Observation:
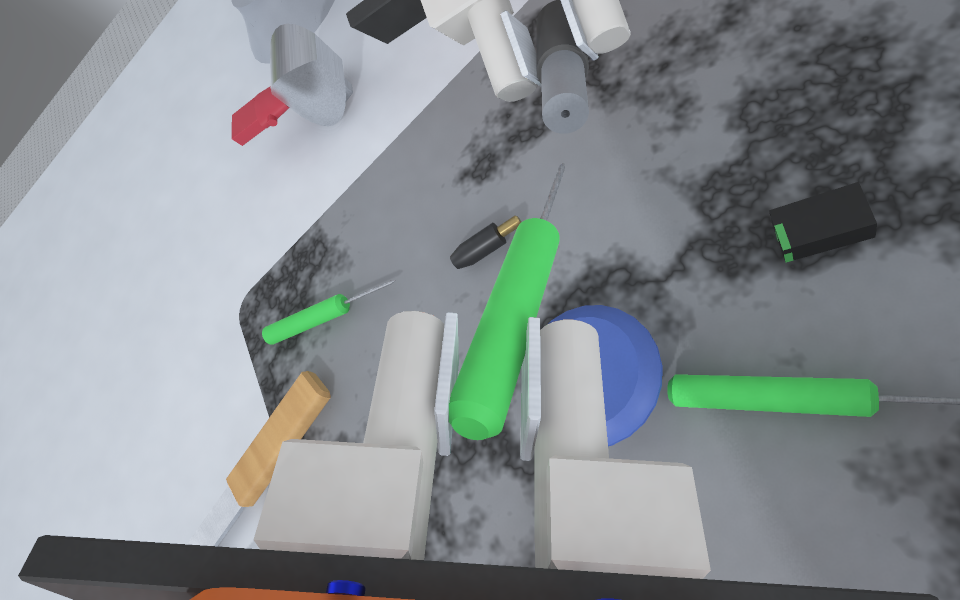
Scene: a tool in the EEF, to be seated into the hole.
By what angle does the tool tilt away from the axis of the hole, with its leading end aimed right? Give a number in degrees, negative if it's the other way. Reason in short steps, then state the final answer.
Leading end at (563, 162)
50 mm back along its center line: (523, 276)
If it were straight, that would be at (571, 299)
The difference has a component of 45.0 px left
At about 4.43 px/mm, that's 45.0 / 4.43 = 10.2 mm
Its tail end leans asin(10.2 / 50) = 12° that way, so its leading end points right
So: 12

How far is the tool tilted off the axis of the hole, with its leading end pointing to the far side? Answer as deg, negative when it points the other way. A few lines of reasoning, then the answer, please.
Leading end at (563, 162)
50 mm back along its center line: (523, 276)
If it were straight, that would be at (571, 299)
The difference has a component of 20.7 px to the near side
At about 2.83 px/mm, that's 20.7 / 2.83 = 7.3 mm
Its tail end leans asin(7.3 / 50) = 8° that way, so its leading end points to the far side
So: 8

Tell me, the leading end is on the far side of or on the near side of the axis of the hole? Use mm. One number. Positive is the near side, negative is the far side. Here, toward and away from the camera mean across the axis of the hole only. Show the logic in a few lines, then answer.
Leading end at (563, 162), hole at (565, 113)
Gap along the axis ≈ 14.7 mm
Pushed straight in, it lands at (561, 132)
Its miss has a component of 17.9 px to the far side
Scale that way ≈ 2.91 px/mm
Offset = 17.9 / 2.91 = 6.2 mm
So: -6.2

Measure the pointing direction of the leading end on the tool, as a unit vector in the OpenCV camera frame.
[0.28, -0.68, 0.68]
